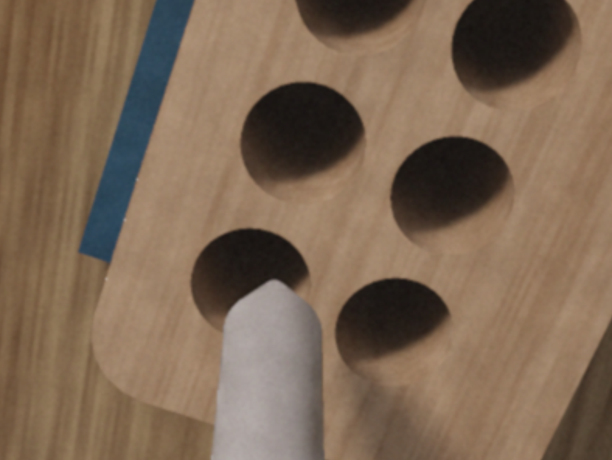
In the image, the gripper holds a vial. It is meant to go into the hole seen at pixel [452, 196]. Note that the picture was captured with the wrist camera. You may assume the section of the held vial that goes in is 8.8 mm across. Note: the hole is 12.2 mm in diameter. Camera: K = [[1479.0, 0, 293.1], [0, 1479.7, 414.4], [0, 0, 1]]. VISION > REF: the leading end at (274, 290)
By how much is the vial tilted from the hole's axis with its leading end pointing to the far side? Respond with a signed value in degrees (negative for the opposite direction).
-6

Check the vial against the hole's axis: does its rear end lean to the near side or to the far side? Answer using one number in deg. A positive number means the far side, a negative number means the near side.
6

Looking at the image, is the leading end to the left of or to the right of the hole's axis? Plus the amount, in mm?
Left, 17.9 mm

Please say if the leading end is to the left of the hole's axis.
Yes

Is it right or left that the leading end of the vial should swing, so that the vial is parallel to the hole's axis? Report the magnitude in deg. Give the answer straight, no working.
Left, 1 deg

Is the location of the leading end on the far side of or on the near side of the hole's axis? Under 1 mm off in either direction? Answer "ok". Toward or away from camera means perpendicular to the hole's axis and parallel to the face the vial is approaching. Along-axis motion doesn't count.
Far side

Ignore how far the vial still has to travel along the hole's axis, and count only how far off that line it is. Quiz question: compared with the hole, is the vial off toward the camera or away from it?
Away from it
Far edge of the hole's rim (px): (456, 254)
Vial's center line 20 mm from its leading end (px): (269, 407)
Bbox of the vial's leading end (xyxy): [262, 280, 286, 301]
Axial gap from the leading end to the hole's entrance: 10.0 mm
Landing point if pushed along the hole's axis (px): (276, 252)
